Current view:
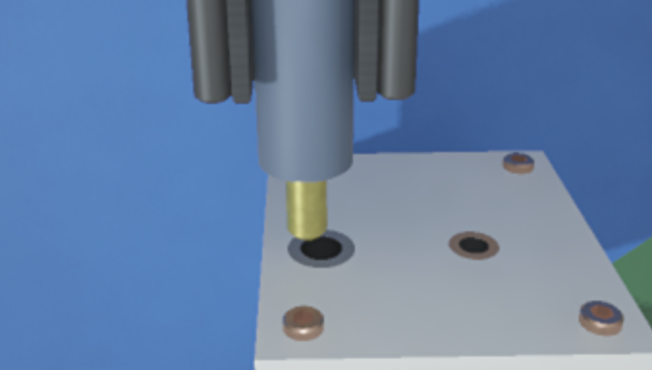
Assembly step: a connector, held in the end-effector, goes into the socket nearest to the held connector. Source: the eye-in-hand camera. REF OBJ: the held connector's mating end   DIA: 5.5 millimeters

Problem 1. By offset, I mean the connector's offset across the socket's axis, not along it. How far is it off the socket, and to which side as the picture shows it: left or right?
2 mm to the left
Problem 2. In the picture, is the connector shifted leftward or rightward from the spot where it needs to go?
It's shifted leftward.
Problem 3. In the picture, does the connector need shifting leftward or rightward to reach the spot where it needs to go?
It needs shifting rightward.
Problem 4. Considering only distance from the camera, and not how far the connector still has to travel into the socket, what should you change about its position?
Move it farther from the camera
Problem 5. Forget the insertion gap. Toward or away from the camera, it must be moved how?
Away from the camera
